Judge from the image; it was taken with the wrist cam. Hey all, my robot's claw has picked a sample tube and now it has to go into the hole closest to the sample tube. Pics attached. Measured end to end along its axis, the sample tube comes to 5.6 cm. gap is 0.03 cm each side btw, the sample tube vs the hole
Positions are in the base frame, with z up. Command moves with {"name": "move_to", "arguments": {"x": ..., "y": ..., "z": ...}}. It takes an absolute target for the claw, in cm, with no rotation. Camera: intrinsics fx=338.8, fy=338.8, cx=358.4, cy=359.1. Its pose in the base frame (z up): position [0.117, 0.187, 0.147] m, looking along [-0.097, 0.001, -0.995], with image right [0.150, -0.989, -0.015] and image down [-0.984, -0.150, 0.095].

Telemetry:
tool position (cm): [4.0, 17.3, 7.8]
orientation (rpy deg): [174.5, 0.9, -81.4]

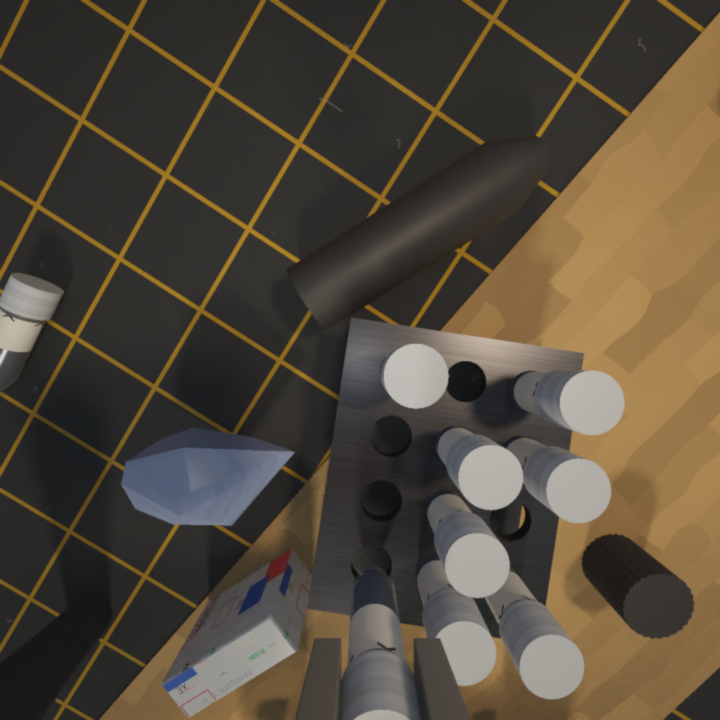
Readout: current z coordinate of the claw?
7.8 cm

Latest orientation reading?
[174.5, 0.9, -81.4]
